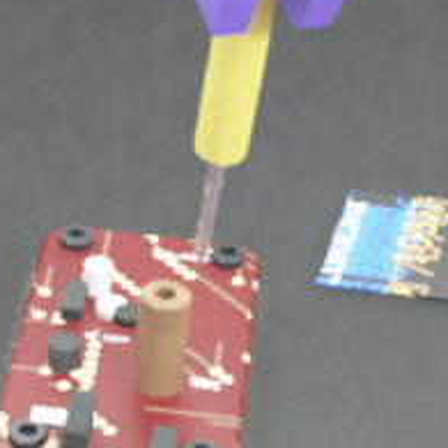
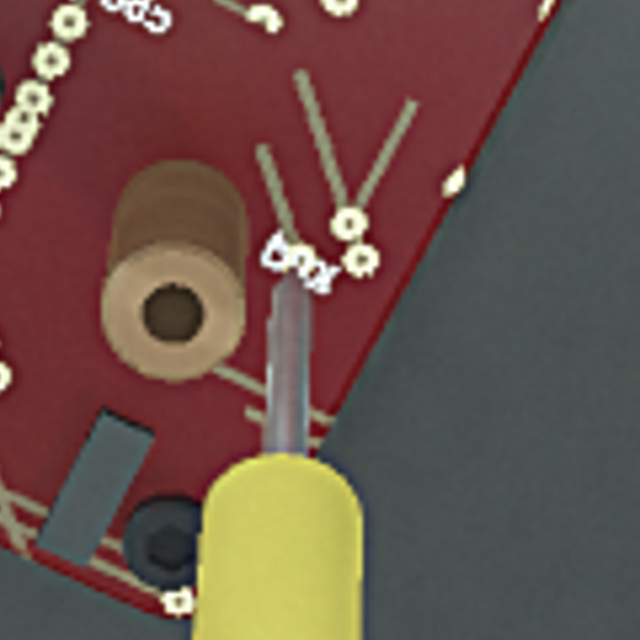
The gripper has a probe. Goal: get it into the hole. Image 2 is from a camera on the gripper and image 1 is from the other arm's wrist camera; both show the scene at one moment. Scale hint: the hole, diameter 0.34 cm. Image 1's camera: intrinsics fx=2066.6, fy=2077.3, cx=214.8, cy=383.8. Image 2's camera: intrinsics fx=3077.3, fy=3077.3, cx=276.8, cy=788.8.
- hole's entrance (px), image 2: [173, 314]
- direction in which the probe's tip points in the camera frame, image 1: [-0.14, 0.66, 0.74]

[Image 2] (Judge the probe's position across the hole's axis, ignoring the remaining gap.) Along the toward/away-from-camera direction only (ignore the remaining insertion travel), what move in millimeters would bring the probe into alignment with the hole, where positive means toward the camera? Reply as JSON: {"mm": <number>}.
{"mm": -3}

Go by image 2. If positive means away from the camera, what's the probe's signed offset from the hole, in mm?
-3 mm
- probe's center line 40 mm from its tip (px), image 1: [237, 57]
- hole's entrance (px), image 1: [165, 293]
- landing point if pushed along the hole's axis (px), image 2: [293, 256]
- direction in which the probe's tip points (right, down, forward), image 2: [0.03, -0.63, 0.78]
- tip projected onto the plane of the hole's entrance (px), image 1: [197, 275]
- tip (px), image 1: [198, 265]

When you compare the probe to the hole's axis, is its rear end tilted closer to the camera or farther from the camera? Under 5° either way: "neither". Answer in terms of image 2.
farther

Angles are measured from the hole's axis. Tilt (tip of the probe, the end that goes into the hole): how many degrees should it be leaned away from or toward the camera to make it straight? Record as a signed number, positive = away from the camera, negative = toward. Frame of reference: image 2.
12°
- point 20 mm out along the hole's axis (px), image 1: [176, 176]
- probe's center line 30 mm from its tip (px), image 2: [278, 600]
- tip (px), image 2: [293, 266]
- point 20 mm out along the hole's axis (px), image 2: [161, 449]

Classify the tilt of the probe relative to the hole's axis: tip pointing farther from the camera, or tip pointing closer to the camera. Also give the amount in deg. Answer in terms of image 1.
farther, 11°
